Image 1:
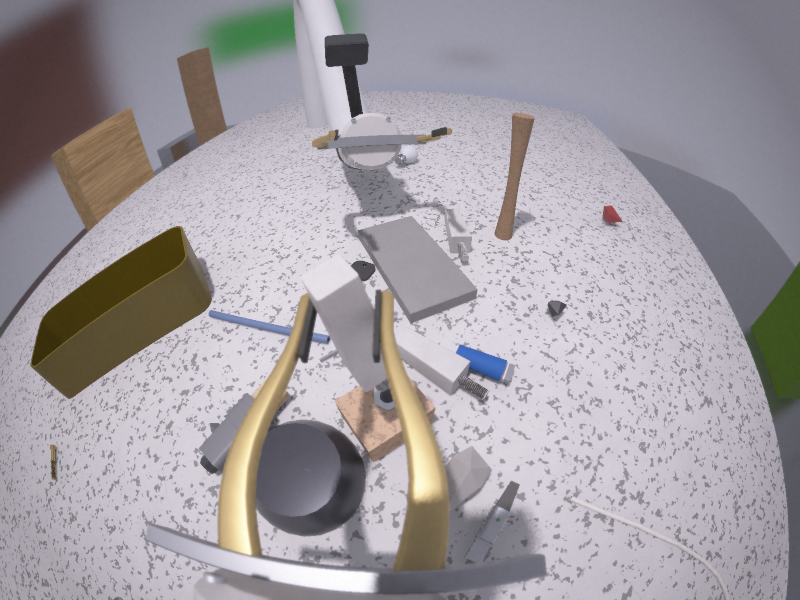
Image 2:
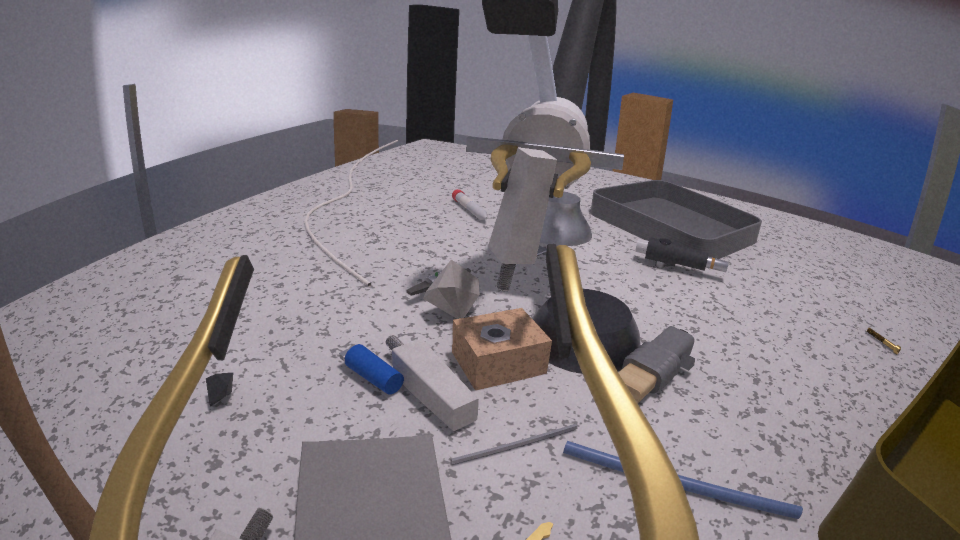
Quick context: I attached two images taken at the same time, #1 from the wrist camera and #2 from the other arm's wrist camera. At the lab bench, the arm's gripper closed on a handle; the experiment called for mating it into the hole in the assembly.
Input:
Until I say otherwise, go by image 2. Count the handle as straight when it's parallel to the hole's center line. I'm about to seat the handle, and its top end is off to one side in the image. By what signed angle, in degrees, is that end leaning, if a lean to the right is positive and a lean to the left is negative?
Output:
9°
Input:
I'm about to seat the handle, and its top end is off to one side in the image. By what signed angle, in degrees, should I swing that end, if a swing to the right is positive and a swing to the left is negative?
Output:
-9°
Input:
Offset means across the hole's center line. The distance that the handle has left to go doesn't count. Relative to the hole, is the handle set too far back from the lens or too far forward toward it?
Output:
Too far back from the lens, 7 mm.
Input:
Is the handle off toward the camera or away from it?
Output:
away
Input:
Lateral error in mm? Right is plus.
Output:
2 mm
